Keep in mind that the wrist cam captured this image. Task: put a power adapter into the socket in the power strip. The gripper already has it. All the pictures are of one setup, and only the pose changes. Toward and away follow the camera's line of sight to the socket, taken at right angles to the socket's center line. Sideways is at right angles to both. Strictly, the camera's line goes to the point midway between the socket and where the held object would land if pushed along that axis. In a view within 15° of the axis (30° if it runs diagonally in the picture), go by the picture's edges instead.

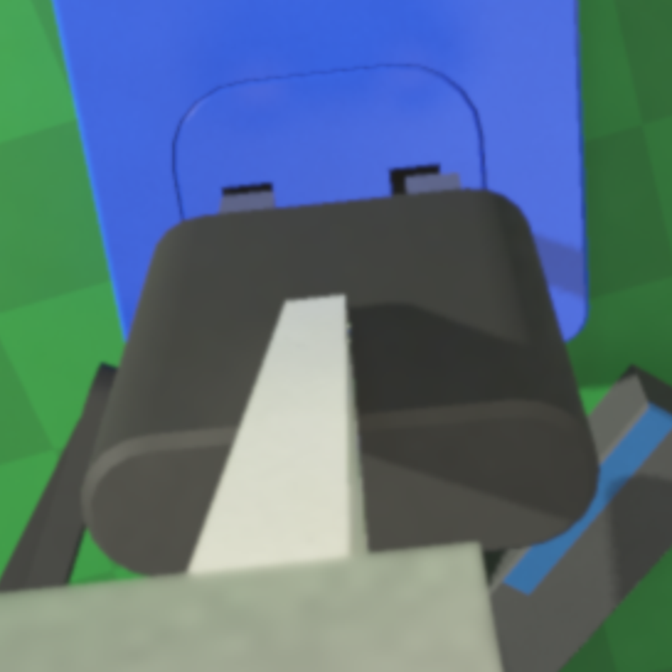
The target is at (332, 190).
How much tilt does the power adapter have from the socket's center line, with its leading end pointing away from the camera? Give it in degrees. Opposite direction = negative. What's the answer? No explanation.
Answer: +1.0
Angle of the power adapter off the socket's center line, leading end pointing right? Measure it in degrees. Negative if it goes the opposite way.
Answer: +1.0
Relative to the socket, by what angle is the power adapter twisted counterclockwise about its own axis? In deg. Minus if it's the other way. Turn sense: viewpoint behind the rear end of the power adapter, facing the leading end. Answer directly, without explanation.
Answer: 0.0
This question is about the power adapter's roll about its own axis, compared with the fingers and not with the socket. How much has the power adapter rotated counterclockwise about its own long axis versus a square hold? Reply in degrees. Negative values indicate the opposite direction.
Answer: 0.0
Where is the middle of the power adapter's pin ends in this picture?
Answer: (341, 198)
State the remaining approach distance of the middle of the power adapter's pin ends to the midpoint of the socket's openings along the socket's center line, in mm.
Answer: 15.8 mm

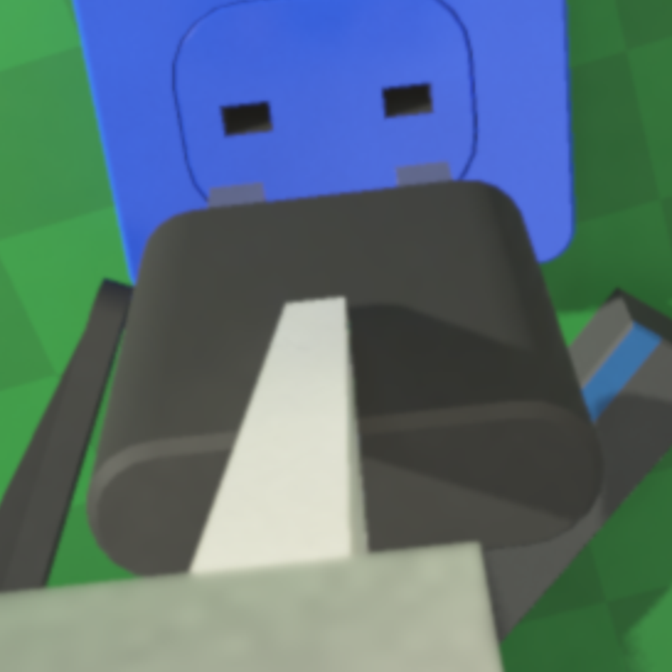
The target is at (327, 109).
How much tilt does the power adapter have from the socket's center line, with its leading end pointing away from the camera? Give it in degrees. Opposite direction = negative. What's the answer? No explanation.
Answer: 0.0
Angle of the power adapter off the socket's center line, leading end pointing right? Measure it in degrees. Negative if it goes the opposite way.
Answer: 0.0
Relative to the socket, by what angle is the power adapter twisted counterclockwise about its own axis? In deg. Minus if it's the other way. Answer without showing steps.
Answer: 0.0
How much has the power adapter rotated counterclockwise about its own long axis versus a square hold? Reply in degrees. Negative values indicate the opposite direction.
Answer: 0.0
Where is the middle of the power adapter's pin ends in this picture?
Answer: (330, 187)
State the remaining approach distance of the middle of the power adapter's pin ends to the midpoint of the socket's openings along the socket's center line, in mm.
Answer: 26.8 mm

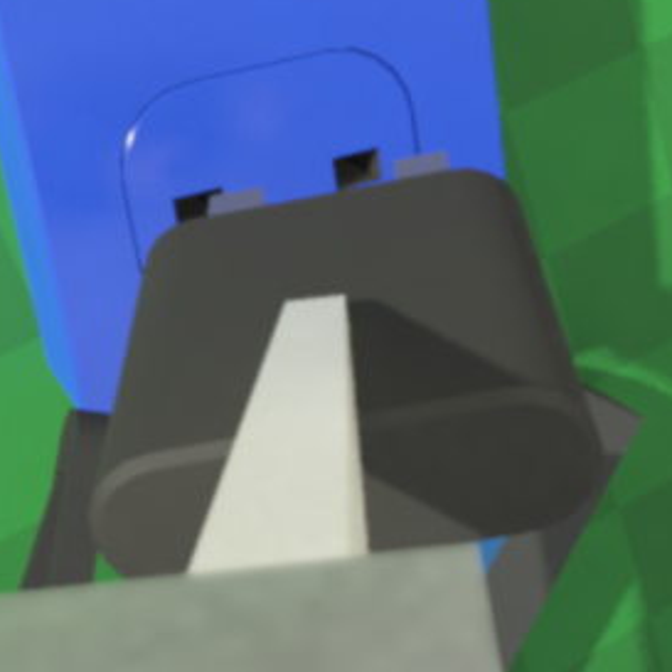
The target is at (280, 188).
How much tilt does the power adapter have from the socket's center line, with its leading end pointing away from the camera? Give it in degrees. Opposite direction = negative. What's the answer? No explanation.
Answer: +13.6
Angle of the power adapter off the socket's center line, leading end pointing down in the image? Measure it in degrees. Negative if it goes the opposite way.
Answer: -20.1
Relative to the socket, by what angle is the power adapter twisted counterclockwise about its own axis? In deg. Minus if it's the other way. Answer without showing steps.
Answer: +5.0
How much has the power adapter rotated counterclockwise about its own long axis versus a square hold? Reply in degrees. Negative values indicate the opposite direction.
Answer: +5.0
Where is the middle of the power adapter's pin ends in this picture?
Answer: (330, 187)
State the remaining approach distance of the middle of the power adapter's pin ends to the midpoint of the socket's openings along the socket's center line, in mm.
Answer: 15.5 mm

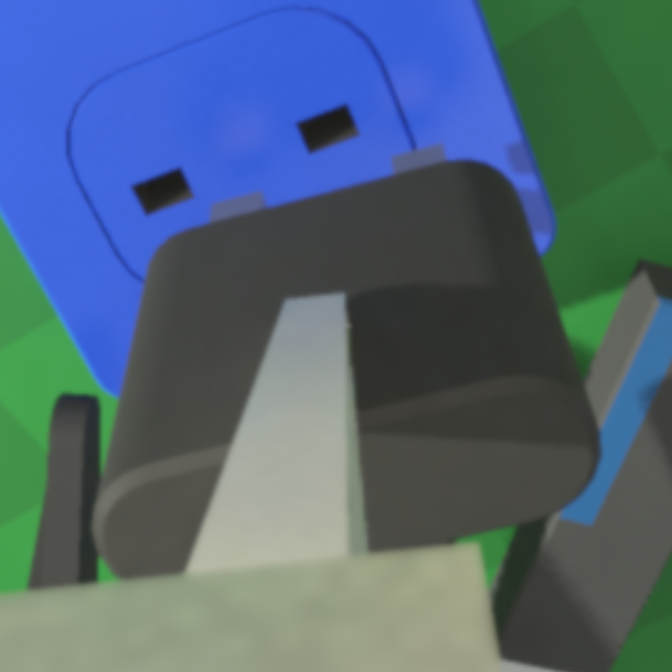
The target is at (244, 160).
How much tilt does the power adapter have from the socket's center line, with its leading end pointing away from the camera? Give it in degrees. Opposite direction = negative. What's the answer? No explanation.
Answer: +1.0
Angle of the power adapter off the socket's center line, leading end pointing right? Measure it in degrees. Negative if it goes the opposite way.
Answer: -0.1
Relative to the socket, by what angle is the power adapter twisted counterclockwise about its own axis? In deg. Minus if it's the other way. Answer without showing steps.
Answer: -6.3
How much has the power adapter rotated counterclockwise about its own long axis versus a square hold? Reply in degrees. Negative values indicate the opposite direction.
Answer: +8.9
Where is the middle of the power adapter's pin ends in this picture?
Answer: (330, 186)
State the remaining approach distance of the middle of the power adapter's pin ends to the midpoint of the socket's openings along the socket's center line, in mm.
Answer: 6.5 mm

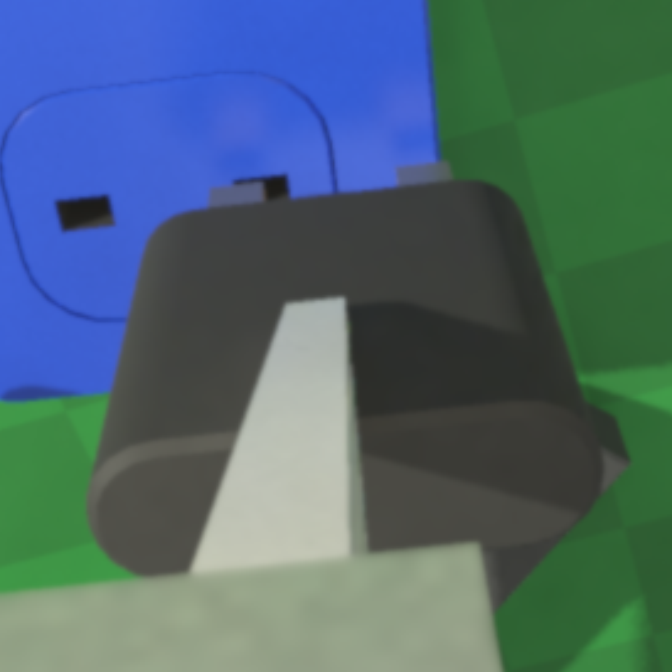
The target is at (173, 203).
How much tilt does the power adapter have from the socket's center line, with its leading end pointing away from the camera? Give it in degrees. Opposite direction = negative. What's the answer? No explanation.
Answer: +3.6
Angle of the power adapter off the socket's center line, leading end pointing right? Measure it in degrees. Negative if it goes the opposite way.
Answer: +0.9
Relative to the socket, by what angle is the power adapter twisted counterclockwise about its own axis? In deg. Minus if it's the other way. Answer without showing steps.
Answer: 0.0
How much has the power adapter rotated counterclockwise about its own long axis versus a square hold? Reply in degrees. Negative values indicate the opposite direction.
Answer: 0.0
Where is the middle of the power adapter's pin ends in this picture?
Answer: (330, 187)
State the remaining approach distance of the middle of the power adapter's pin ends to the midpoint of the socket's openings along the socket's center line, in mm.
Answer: 4.9 mm

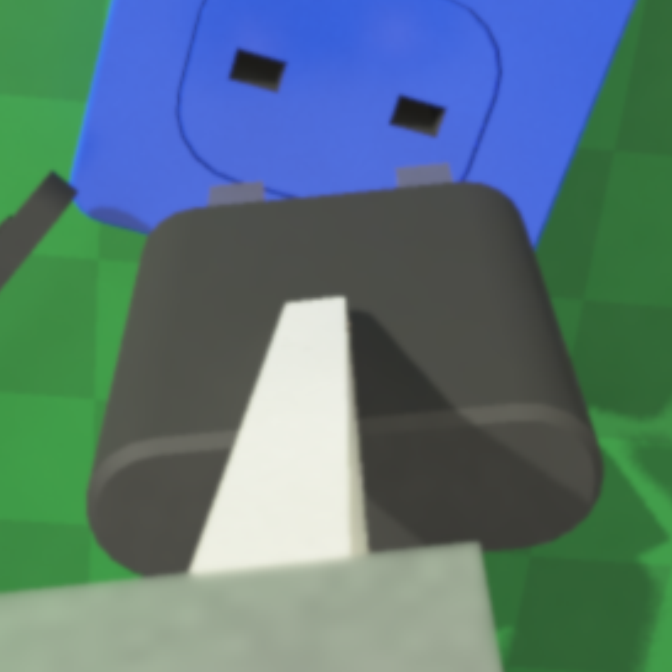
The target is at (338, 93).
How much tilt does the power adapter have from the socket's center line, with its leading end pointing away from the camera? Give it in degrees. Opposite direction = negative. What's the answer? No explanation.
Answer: 0.0
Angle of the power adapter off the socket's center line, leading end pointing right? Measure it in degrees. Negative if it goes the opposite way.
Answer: -0.2
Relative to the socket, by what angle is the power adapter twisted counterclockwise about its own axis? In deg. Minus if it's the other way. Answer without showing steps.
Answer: +22.5
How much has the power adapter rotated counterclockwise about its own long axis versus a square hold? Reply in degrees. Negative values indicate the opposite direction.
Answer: -0.9
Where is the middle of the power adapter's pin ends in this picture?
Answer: (330, 188)
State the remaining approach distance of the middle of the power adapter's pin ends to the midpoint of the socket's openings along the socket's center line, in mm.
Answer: 21.8 mm

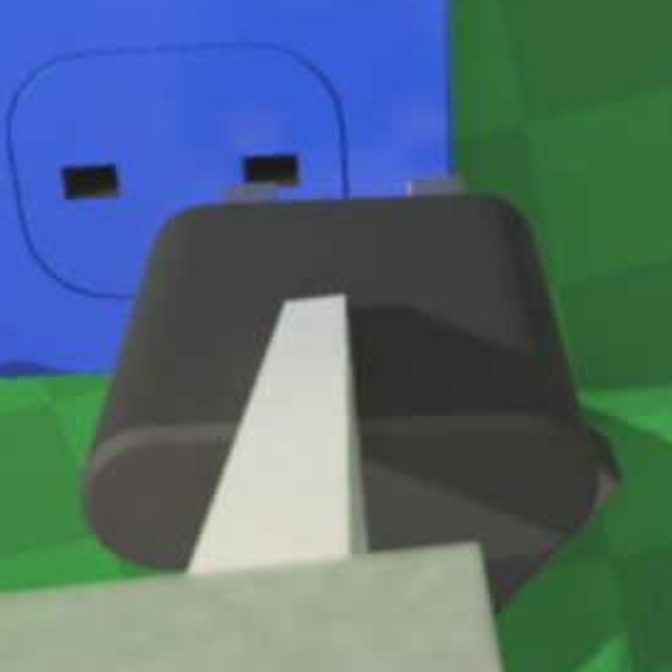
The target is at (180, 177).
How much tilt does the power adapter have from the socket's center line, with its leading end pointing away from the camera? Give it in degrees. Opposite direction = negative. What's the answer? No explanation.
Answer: +0.6
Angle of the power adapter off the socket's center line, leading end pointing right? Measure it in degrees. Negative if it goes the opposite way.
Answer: +1.9
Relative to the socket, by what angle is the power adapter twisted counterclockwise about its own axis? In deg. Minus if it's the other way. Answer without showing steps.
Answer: -0.4
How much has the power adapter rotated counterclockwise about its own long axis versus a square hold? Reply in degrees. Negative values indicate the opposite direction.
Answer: -3.8
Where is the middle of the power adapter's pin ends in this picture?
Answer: (343, 193)
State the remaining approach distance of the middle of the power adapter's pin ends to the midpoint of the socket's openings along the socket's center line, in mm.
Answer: 4.9 mm

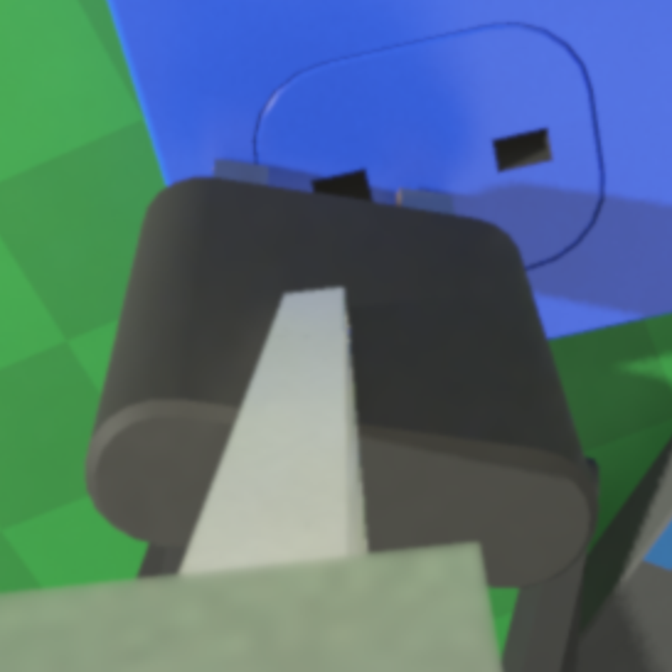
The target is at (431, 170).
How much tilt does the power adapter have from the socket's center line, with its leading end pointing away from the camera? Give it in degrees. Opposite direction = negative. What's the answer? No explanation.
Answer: +2.0
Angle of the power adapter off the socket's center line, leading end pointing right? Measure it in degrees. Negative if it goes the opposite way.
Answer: +1.2
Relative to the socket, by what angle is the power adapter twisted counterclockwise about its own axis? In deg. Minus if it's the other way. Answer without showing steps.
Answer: -23.0
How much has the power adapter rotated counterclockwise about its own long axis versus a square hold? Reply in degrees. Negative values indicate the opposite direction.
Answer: -16.7
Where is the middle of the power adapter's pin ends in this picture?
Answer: (331, 190)
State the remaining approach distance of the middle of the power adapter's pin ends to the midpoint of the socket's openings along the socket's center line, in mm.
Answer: 0.6 mm
